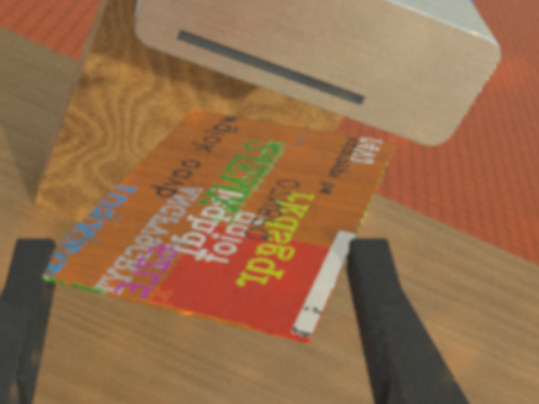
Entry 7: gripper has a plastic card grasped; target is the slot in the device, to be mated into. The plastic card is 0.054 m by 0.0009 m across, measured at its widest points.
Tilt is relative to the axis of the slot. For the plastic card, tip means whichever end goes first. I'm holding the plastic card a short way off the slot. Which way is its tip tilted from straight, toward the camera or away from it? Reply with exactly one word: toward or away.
away
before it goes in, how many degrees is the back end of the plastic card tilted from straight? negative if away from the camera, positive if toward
+11°
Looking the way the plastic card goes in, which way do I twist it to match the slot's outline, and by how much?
Clockwise, 22°
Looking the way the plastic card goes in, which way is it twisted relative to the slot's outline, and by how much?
Counterclockwise, 22°
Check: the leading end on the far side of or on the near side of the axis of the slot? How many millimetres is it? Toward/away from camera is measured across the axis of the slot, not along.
far side, 5 mm
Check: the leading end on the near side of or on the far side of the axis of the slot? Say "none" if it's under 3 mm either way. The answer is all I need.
far side
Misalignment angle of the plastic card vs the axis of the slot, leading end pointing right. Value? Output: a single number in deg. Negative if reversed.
19
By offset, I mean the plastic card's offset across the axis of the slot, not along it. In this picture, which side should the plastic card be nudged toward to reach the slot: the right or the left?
It should be nudged toward the left.
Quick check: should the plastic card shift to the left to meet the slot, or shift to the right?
It should shift to the left.
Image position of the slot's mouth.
x=272, y=68
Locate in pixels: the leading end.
x=290, y=126
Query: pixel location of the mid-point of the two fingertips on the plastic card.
x=202, y=254
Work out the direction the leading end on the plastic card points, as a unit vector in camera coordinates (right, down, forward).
[0.35, -0.43, 0.83]
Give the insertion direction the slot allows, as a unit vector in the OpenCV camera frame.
[0.00, -0.56, 0.83]
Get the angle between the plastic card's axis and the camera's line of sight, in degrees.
27°
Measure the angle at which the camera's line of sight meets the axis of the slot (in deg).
27°
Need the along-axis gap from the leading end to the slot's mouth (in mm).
25 mm
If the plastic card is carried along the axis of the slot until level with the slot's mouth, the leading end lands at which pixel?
x=283, y=82
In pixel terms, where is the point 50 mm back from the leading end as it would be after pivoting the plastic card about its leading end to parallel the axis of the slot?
x=310, y=246
